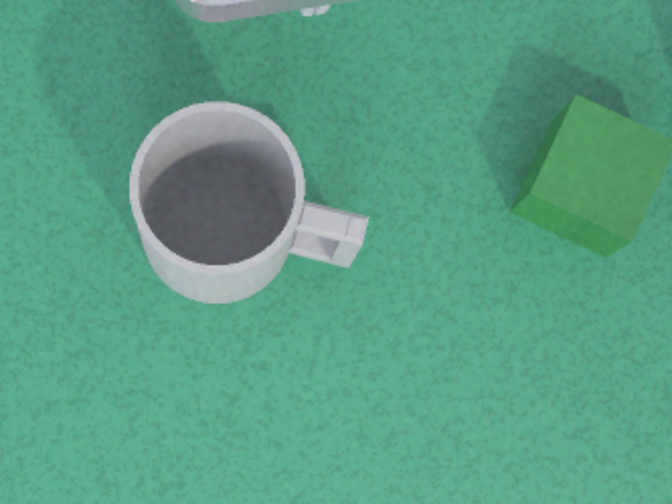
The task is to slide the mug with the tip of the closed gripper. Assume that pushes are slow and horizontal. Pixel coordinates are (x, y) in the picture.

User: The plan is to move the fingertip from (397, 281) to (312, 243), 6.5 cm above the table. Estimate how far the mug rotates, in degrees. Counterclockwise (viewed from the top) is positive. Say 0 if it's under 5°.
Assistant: 0
